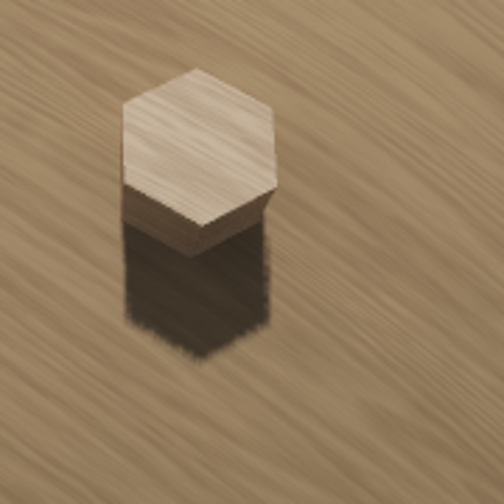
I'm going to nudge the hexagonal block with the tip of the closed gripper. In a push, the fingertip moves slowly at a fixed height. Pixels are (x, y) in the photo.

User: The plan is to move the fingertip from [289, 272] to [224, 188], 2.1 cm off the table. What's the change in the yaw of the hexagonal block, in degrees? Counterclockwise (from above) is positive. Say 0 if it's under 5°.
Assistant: 0
